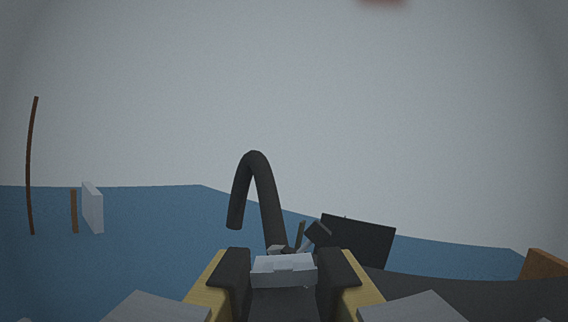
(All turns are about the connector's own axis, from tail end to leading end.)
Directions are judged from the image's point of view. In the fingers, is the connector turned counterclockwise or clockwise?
counterclockwise

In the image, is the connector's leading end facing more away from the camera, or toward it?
away

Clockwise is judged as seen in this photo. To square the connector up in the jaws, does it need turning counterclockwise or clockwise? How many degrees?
clockwise, 4°

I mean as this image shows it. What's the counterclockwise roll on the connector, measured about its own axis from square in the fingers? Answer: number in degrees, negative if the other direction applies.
+4
